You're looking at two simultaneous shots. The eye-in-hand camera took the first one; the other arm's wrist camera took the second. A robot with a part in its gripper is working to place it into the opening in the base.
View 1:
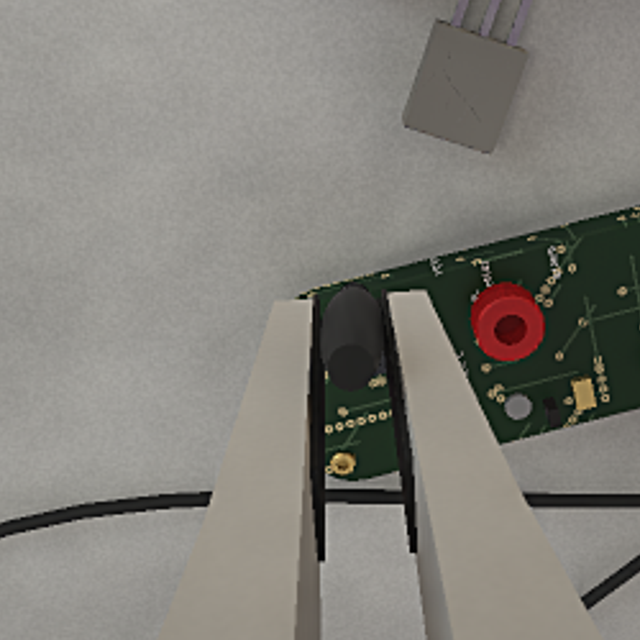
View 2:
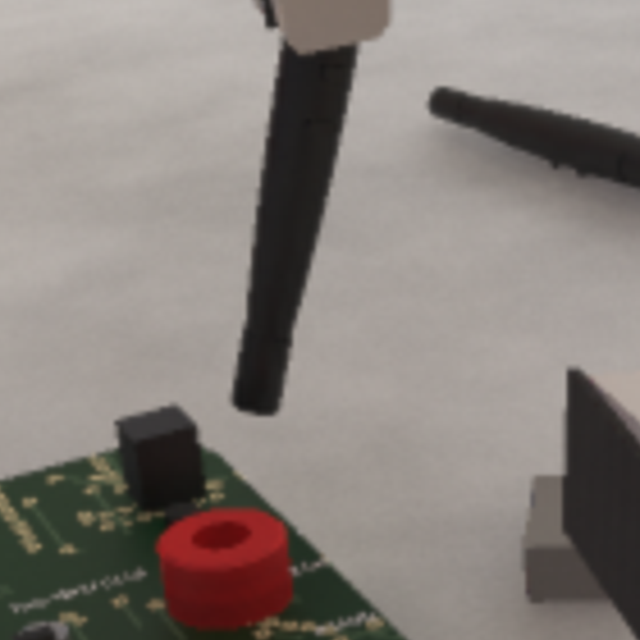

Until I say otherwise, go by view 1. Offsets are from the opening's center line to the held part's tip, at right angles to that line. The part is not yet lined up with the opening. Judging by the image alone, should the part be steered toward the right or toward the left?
Toward the right
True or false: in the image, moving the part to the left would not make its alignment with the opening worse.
False
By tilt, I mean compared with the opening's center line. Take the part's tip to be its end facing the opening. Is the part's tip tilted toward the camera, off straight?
No.
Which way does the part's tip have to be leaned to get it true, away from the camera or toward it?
Toward
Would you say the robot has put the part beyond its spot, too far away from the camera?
No
